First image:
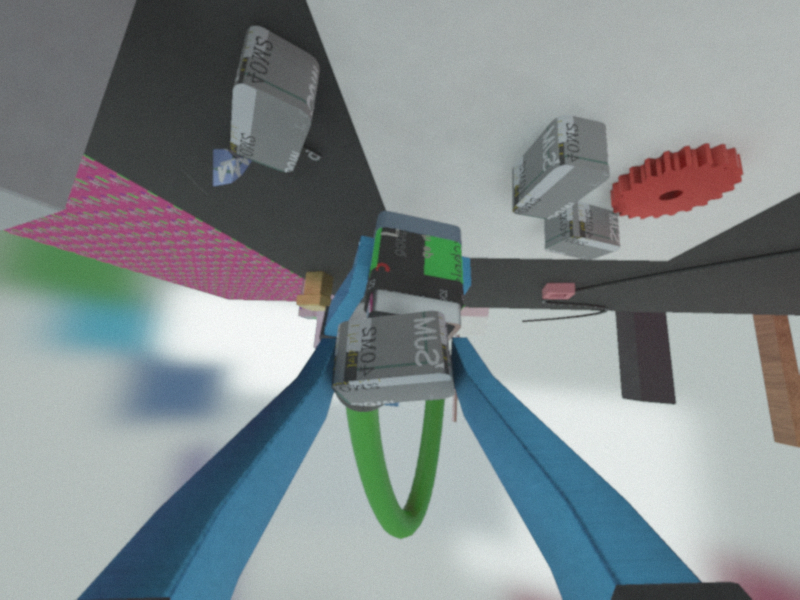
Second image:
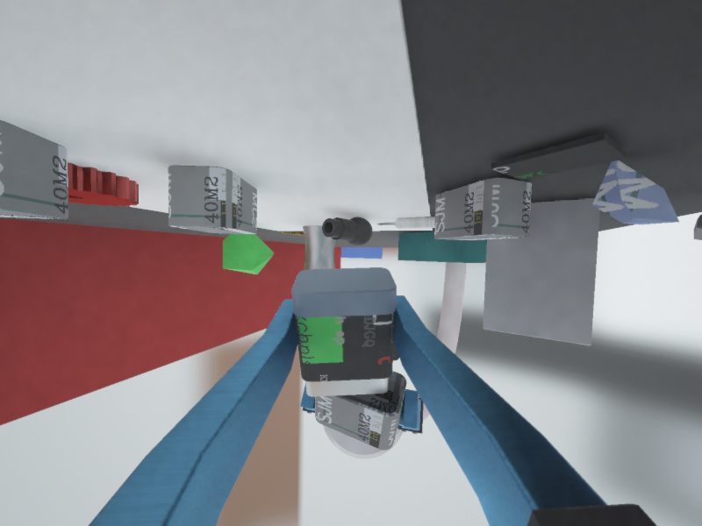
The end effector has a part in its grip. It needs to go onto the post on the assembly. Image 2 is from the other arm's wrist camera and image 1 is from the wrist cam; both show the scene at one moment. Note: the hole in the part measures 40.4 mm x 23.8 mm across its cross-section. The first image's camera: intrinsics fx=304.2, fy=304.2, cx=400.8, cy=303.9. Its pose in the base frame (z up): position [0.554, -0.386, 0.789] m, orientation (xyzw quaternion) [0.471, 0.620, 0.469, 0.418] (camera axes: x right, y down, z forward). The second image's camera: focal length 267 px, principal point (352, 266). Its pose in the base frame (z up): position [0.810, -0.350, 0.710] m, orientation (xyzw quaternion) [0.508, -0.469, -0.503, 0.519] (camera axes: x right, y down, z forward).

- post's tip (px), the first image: (411, 328)
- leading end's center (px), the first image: (394, 332)
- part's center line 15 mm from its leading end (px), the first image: (395, 365)
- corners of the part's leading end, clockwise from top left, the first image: (334, 321), (443, 308), (448, 341), (355, 351)
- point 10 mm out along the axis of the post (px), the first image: (410, 350)
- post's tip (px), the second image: (347, 377)
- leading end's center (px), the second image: (361, 381)
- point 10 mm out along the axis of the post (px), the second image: (347, 392)
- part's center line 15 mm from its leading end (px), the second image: (359, 401)
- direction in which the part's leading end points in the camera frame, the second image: [0.05, -0.90, -0.44]
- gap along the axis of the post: 3 mm
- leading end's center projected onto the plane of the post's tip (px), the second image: (361, 376)
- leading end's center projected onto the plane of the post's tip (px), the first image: (395, 326)

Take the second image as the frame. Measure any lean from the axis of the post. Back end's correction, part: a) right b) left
a

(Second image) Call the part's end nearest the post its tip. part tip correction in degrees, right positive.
-4

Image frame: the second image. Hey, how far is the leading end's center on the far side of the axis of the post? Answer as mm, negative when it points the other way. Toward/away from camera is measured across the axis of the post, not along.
0

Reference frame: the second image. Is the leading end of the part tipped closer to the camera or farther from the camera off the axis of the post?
closer

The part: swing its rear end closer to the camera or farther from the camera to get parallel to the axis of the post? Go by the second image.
closer

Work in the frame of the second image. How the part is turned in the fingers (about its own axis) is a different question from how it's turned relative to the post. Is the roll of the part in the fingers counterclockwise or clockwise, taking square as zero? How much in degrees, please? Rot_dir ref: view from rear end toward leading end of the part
12 degrees counterclockwise

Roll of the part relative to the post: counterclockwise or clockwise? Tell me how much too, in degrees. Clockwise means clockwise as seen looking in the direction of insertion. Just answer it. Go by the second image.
24 degrees counterclockwise

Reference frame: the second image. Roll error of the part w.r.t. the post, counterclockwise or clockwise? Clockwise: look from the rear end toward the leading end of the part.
counterclockwise
